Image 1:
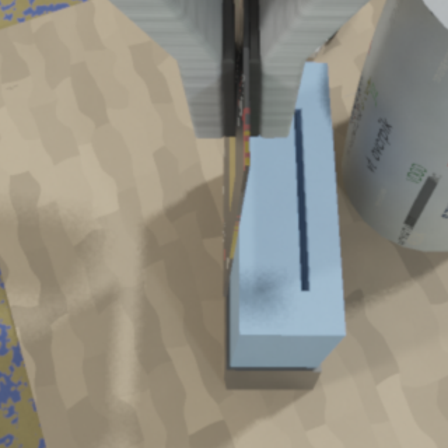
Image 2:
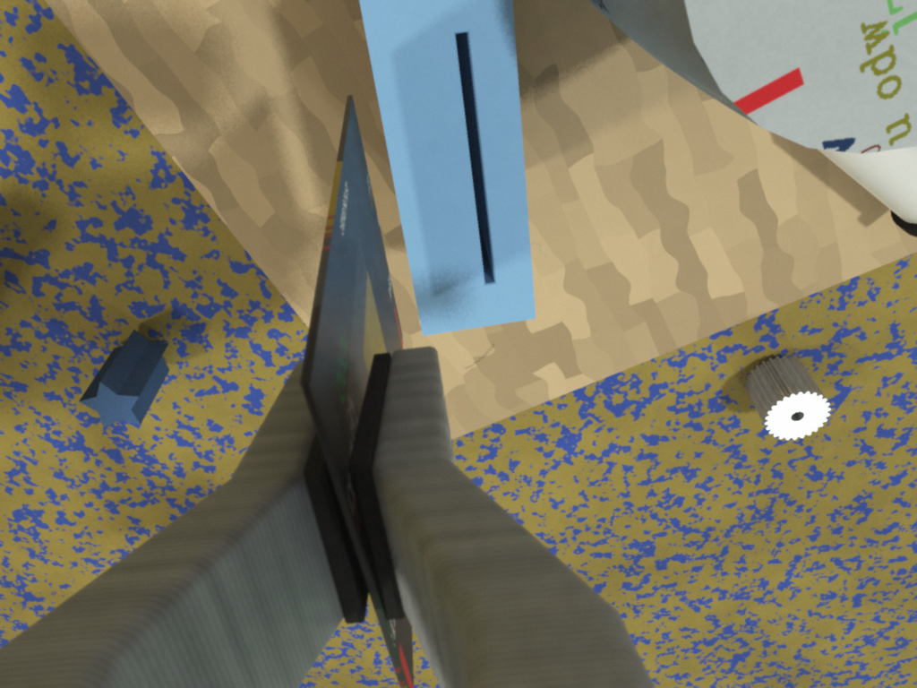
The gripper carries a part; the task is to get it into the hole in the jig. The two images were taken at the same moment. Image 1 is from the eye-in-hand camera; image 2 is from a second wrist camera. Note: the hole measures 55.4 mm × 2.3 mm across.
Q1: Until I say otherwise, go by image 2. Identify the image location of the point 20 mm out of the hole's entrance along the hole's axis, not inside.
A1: [488, 211]
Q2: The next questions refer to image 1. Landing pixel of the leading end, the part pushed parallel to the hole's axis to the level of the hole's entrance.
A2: [223, 209]
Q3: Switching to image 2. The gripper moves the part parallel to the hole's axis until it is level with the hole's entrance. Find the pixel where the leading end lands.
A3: [378, 209]
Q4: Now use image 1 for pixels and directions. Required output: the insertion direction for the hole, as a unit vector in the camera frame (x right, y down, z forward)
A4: [-0.05, 0.46, 0.89]
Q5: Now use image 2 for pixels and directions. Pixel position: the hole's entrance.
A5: [477, 171]
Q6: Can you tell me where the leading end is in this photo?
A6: [377, 227]
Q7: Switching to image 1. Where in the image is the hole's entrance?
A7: [301, 194]
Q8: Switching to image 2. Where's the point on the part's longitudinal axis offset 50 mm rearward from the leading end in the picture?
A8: [374, 375]
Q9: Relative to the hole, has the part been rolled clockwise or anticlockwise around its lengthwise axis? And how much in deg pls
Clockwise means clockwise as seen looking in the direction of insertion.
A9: 0°
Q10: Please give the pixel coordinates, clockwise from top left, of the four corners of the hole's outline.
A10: [455, 34], [467, 32], [494, 282], [485, 283]
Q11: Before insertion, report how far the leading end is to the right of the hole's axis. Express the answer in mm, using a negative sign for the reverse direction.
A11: -22.0
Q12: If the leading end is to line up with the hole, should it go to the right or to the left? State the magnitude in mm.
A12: Right, 22.0 mm
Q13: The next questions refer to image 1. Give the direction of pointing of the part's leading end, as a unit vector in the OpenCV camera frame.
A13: [-0.04, 0.46, 0.89]
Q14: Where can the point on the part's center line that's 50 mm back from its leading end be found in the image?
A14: [235, 115]
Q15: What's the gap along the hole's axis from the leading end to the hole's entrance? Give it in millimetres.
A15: 9.3 mm
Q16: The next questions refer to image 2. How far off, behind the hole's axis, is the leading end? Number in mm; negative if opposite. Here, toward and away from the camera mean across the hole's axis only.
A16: 5.7
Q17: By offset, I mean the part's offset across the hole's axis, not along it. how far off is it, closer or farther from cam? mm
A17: farther, 5.7 mm
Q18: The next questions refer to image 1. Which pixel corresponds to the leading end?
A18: [225, 197]
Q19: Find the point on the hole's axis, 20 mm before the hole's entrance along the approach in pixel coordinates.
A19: [311, 167]
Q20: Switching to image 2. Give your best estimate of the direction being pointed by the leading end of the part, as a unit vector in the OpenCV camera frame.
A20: [-0.08, -0.57, 0.82]
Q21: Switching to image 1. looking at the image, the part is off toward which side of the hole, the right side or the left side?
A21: the left side
